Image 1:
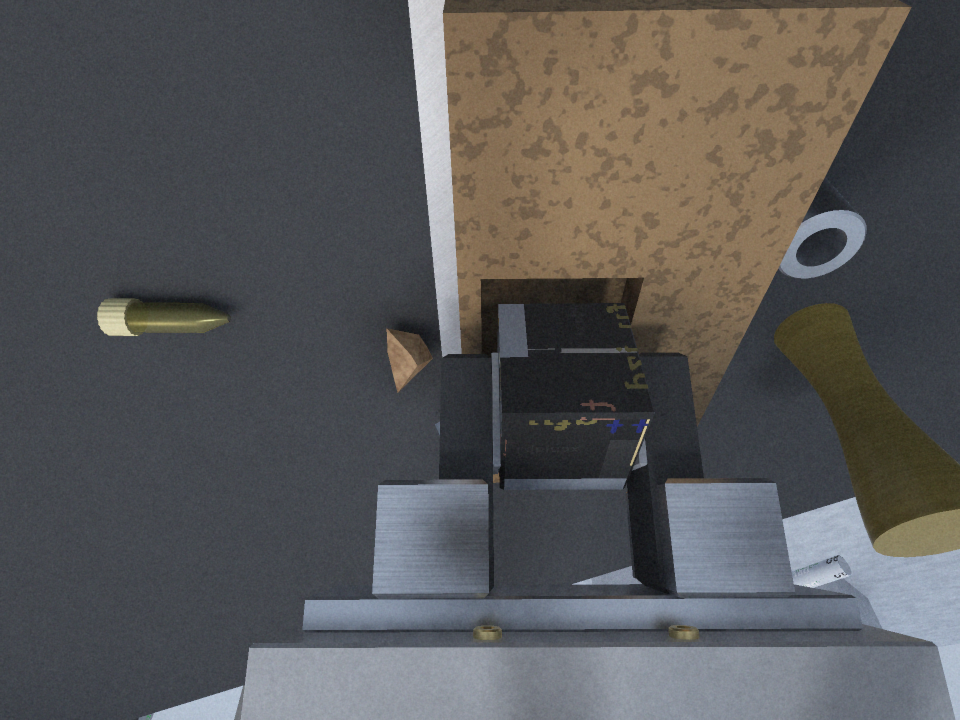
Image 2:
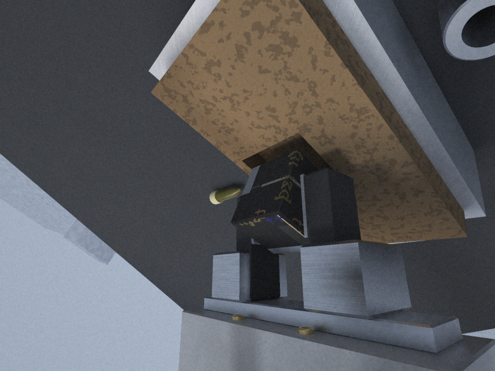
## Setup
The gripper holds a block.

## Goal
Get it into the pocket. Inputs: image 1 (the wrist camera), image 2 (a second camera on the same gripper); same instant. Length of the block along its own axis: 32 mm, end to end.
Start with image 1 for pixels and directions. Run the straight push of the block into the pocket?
Yes. It's lined up and straight, so guide it straight in.
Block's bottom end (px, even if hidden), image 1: (554, 344)
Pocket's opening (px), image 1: (554, 336)
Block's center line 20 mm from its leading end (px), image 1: (563, 410)
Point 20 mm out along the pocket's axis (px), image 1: (563, 401)
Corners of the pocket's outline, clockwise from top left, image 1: (480, 279), (644, 277), (614, 383), (482, 383)
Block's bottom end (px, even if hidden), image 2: (293, 176)
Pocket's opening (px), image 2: (292, 172)
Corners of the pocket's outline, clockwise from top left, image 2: (241, 160), (298, 132), (347, 184), (288, 200)
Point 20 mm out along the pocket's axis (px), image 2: (281, 207)
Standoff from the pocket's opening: 1.5 mm
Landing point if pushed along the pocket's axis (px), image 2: (294, 173)
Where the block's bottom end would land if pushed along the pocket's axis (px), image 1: (554, 339)
